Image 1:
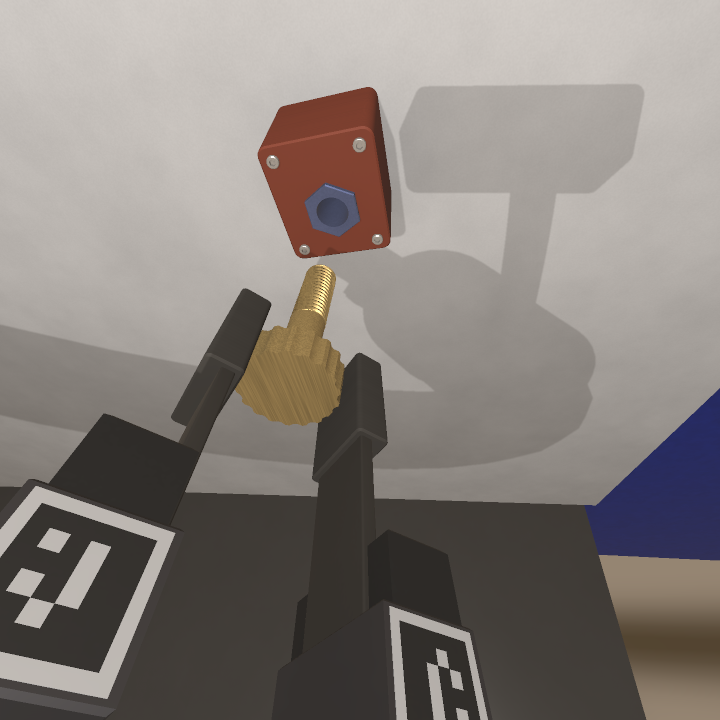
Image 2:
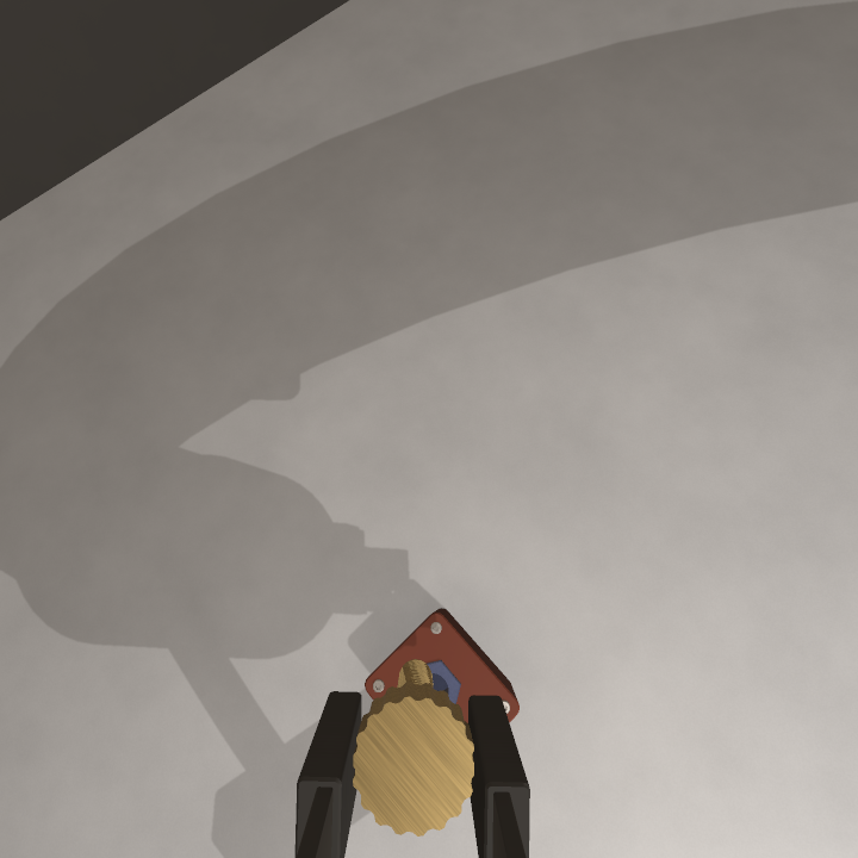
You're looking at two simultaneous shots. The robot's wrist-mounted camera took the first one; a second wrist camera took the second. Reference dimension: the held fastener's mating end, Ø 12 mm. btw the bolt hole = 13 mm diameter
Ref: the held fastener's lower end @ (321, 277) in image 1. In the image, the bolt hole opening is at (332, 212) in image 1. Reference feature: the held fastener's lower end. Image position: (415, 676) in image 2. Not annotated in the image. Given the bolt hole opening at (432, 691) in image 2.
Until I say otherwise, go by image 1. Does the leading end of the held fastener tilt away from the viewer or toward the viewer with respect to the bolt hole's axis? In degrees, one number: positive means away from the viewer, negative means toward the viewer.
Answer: 10

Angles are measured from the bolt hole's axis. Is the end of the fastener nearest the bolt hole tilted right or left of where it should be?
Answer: right

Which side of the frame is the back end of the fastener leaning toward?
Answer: Left

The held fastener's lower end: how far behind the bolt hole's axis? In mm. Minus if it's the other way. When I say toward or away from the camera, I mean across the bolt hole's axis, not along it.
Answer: 10.6

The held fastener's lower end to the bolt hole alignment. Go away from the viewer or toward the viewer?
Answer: toward
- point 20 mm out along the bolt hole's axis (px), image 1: (326, 242)
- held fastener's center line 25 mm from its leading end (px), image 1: (309, 315)
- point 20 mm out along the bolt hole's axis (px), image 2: (428, 703)
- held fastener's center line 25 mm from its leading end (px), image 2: (415, 704)
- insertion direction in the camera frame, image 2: [0.11, 0.32, 0.94]
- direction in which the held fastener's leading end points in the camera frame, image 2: [0.00, 0.18, 0.98]
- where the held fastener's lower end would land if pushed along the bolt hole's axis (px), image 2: (423, 663)
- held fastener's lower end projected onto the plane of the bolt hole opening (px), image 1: (329, 234)
